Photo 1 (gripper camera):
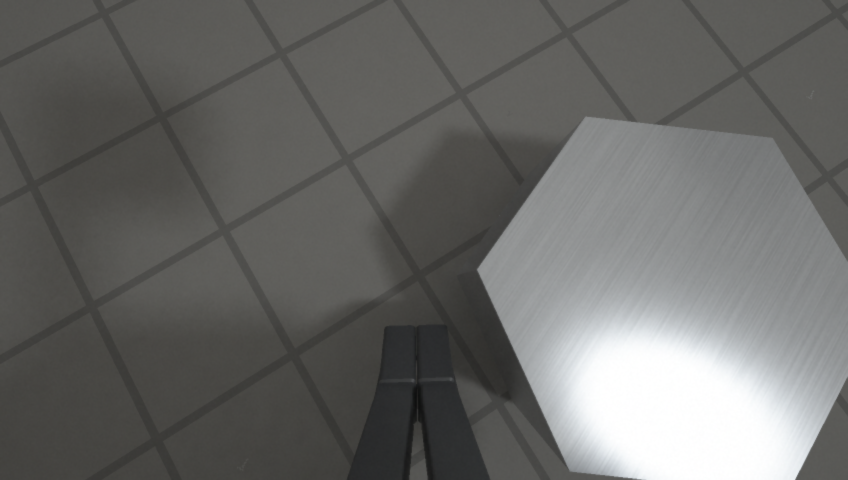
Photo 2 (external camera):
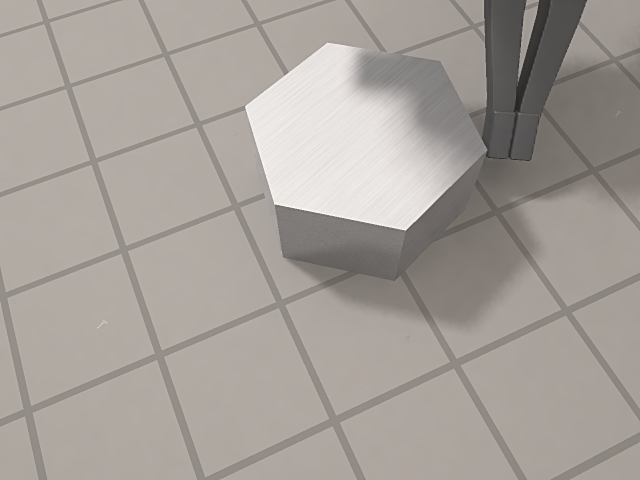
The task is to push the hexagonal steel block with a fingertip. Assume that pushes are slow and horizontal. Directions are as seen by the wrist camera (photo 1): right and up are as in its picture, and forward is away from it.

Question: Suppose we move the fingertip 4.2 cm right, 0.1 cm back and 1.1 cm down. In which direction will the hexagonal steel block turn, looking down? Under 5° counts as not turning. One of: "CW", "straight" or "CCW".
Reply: CCW
